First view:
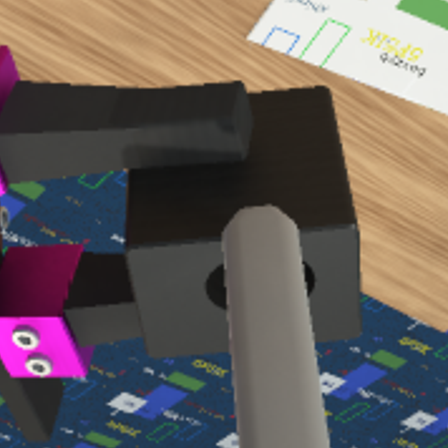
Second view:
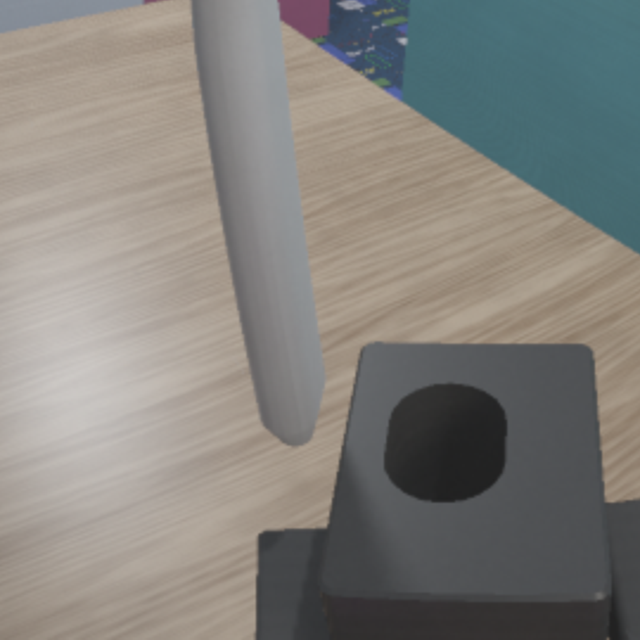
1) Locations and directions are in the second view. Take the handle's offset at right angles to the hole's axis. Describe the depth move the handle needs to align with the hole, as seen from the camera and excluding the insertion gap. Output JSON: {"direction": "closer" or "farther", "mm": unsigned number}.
{"direction": "closer", "mm": 4.0}

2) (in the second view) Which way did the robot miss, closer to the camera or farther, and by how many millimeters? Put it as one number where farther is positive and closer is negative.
+4.0 mm

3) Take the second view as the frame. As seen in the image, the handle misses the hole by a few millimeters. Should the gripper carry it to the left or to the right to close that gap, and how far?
To the right, 15.1 mm

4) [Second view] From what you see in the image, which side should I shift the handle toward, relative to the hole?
The right

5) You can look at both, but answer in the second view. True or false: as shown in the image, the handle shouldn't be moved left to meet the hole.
True
